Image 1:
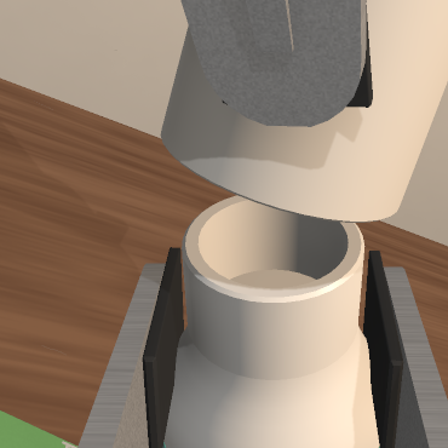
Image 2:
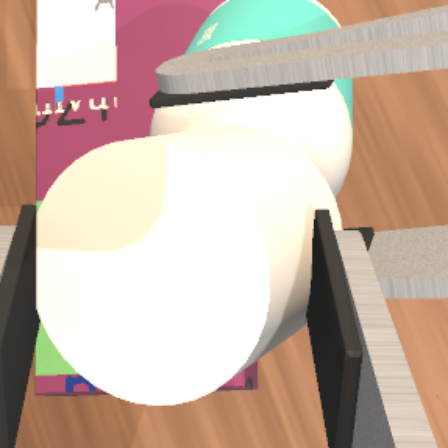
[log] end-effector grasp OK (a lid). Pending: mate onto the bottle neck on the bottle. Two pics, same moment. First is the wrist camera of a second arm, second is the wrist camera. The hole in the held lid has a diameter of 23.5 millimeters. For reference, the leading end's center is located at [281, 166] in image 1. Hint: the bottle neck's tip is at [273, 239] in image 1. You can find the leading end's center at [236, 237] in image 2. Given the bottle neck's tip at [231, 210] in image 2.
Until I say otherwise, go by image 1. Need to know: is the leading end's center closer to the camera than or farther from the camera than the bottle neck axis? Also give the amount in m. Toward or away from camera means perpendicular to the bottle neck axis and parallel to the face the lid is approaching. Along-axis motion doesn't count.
Closer, 0.0021 m

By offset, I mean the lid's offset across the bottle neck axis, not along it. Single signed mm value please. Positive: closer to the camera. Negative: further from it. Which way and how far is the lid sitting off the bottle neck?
2.1

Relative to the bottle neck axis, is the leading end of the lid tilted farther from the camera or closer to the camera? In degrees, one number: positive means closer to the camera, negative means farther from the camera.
+14

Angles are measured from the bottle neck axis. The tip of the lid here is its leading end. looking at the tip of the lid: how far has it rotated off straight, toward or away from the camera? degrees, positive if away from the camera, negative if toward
-14°

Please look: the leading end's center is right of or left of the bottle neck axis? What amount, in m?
Right, 0.0009 m

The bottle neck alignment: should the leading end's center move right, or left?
Left
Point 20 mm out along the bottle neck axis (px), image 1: [274, 92]
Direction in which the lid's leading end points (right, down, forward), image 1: [-0.29, 0.88, 0.37]
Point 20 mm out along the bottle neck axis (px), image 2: [214, 273]
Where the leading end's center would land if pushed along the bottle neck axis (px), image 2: [245, 202]
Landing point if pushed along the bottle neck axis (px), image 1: [280, 249]

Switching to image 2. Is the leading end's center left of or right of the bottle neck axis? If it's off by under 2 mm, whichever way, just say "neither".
neither

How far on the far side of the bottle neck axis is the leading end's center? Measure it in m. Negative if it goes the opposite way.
-0.0017

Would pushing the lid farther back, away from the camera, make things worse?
No
